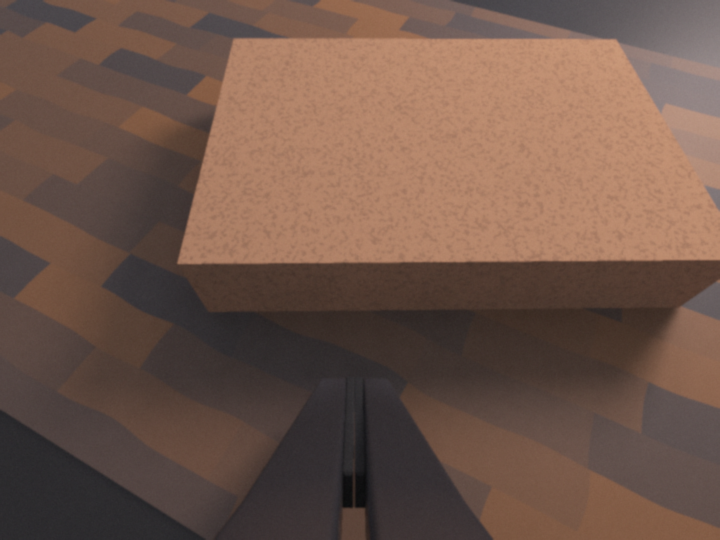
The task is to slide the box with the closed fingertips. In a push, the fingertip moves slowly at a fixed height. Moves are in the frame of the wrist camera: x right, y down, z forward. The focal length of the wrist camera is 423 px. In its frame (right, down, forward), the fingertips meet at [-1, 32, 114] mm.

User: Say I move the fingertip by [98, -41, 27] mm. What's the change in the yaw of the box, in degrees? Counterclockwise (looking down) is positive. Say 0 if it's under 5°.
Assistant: 12

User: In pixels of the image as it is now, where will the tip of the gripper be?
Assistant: [651, 244]

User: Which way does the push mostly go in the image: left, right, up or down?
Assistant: right
